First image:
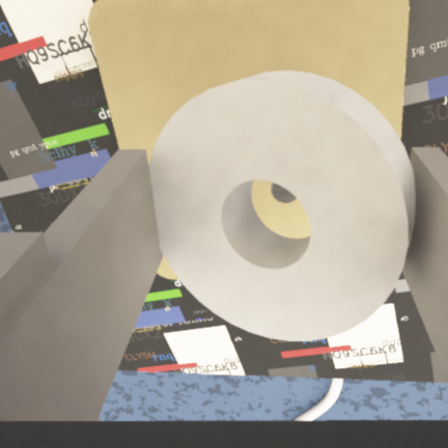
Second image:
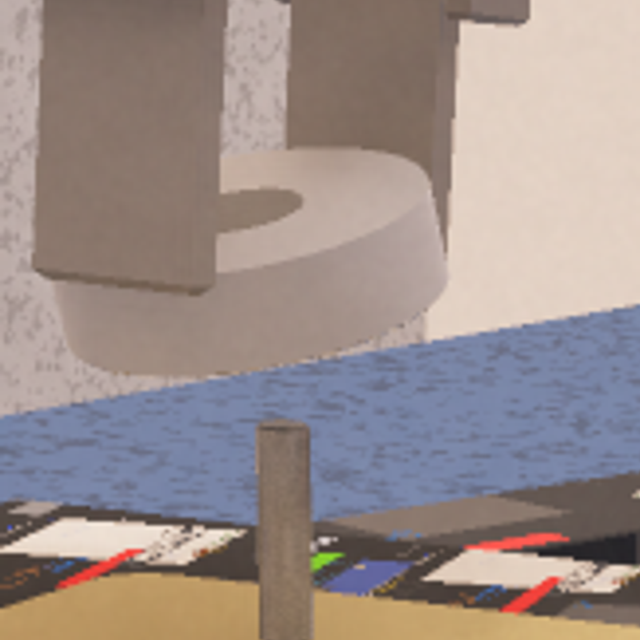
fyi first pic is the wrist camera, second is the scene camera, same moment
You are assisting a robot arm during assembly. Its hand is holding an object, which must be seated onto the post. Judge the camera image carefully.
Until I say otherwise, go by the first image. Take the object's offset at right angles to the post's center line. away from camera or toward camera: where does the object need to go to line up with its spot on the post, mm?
away from camera, 5 mm
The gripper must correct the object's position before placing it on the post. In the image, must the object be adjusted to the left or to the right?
To the left
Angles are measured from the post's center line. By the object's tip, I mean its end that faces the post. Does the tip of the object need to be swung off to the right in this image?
No.
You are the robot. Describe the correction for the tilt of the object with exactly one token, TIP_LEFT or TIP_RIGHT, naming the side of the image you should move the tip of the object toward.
TIP_LEFT
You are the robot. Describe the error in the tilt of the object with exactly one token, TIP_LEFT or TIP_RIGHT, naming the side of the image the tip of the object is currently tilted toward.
TIP_RIGHT
